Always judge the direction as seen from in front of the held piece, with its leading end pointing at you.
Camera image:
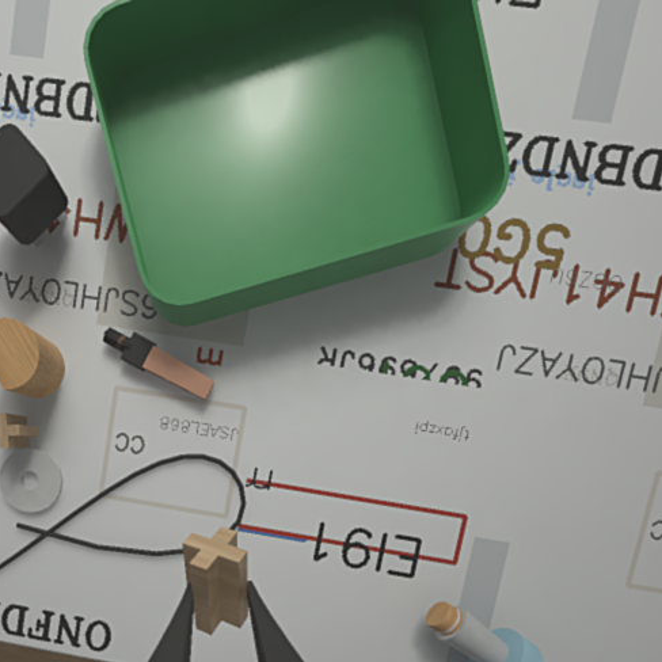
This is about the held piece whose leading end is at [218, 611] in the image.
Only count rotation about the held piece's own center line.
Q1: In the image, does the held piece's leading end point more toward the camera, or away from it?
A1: away
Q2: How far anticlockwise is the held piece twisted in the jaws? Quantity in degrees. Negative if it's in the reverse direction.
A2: 31
